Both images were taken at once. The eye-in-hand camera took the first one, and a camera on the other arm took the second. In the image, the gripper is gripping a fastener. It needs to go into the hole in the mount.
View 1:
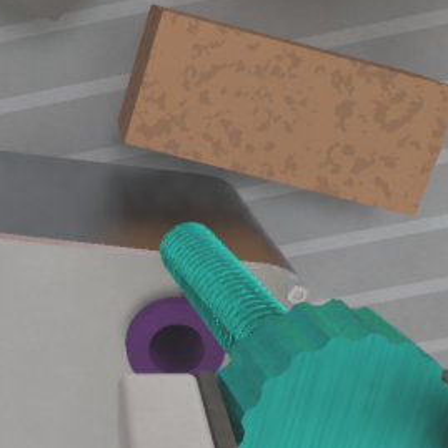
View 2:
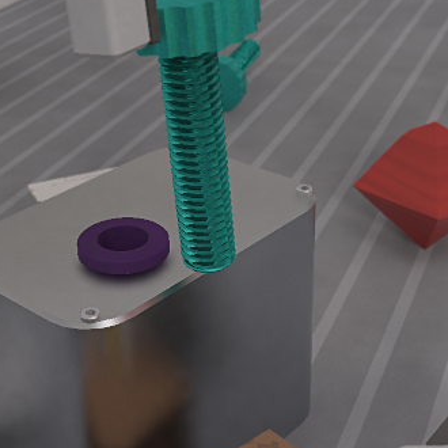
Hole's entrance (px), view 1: x=176, y=349
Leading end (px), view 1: x=187, y=248
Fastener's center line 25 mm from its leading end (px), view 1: x=231, y=301
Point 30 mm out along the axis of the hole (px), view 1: x=201, y=437
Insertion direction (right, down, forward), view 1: [0.01, -0.24, 0.97]
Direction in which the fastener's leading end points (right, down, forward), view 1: [-0.13, -0.22, 0.97]
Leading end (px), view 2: x=208, y=257
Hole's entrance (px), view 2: x=123, y=238
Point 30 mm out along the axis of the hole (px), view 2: x=115, y=118
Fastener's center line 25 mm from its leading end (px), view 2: x=198, y=159
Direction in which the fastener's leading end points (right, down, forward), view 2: [0.11, 0.86, 0.49]
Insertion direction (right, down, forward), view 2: [0.04, 0.92, 0.38]
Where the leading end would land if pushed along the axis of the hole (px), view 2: x=209, y=269
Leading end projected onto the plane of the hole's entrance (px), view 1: x=184, y=242
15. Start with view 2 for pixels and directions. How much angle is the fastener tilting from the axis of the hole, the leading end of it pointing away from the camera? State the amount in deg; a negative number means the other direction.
7
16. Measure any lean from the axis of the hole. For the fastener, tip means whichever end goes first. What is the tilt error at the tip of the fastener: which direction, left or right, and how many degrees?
Right, 4°
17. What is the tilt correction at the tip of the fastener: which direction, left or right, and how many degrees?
Left, 4°
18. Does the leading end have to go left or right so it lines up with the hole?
Left
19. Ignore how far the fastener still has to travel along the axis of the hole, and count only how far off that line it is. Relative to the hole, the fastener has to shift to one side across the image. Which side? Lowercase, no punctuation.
left
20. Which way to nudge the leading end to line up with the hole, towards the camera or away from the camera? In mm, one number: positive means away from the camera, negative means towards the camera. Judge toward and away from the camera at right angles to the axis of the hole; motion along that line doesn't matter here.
15.6
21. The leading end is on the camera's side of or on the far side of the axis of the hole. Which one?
Camera's side
